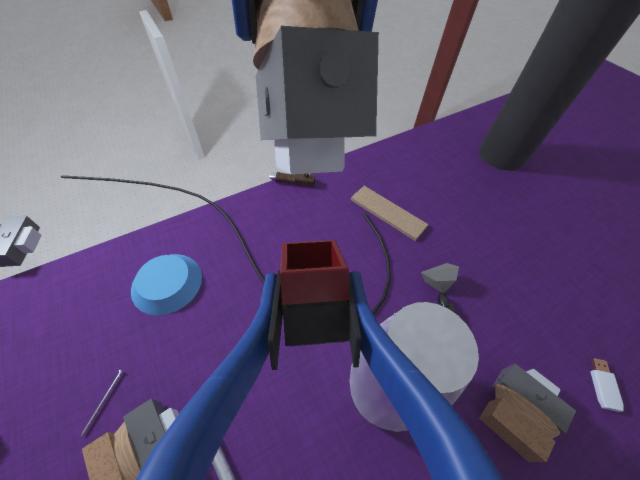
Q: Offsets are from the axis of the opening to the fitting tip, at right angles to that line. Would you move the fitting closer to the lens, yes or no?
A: Yes

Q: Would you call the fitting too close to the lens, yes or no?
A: No

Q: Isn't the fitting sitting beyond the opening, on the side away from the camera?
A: Yes
